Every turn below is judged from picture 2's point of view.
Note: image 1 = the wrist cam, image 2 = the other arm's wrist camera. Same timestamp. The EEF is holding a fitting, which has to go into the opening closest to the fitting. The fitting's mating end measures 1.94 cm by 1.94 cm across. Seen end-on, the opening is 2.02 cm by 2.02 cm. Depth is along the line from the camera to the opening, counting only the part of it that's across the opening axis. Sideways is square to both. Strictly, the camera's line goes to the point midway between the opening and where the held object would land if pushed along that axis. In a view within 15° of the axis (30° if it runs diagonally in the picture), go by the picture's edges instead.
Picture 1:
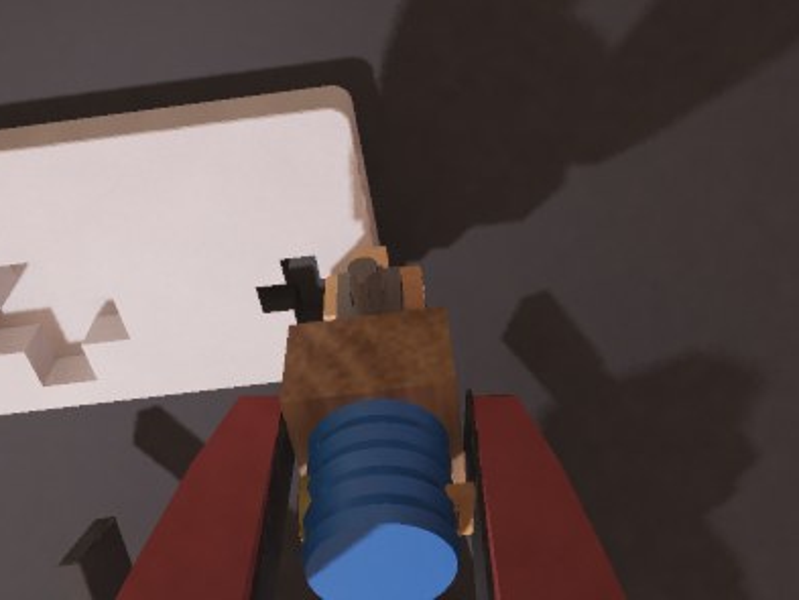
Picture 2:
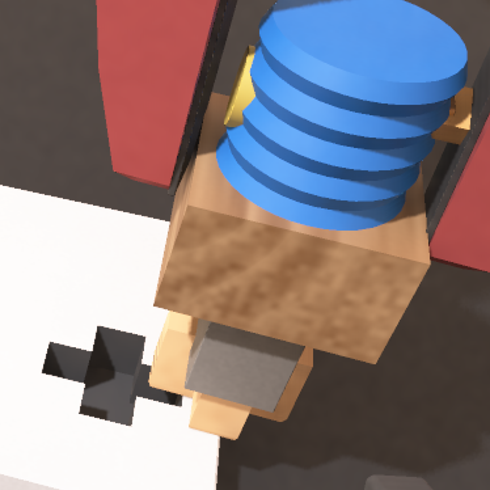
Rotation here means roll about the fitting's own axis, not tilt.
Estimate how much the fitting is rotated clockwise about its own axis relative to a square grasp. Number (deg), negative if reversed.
-7
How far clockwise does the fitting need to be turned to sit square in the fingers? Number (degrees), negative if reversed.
7
